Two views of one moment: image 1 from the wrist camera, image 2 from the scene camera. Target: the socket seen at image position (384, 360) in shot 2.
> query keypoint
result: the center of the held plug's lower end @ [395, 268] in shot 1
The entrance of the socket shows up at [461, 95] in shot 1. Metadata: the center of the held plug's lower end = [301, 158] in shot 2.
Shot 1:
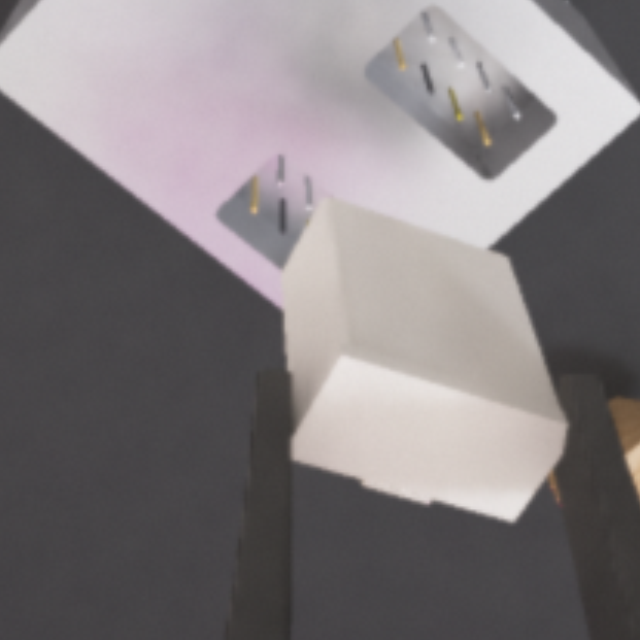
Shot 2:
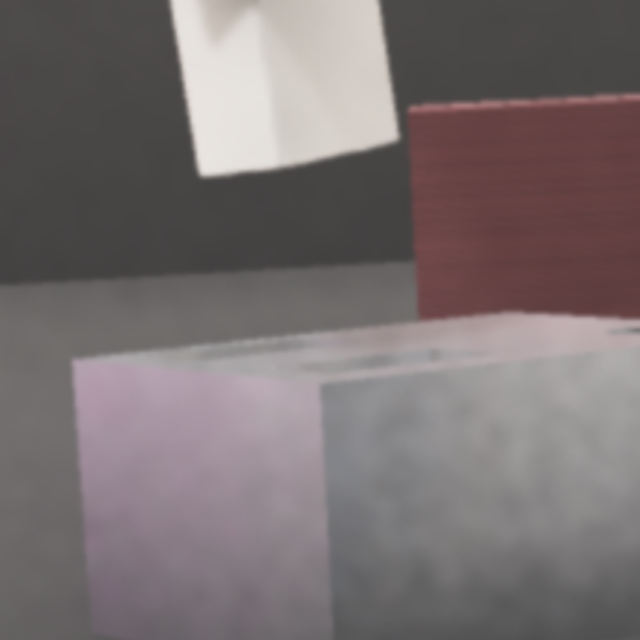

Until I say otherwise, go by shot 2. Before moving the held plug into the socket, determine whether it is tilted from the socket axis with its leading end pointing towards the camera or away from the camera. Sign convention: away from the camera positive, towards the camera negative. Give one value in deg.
1

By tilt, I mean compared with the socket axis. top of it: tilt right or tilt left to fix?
right

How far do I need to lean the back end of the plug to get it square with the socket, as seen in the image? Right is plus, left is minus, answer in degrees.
6°

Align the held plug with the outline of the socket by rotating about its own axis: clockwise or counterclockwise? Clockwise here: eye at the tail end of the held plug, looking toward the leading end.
clockwise

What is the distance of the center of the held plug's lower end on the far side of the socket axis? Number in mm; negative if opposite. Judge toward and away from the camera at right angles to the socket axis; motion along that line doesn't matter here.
14.2

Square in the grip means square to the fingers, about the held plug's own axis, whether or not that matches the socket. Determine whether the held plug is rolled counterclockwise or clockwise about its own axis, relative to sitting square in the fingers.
clockwise
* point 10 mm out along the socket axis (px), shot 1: [471, 125]
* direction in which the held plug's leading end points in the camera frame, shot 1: [-0.06, -0.46, 0.89]
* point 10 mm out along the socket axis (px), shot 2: [380, 283]
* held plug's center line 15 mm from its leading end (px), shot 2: [283, 45]
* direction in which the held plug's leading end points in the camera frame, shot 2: [0.15, 0.96, 0.23]
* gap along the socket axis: 26.2 mm
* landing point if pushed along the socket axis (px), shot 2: [311, 354]
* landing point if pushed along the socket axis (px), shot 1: [379, 172]

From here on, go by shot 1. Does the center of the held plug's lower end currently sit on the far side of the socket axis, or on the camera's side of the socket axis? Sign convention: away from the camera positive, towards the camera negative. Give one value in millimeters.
9.3
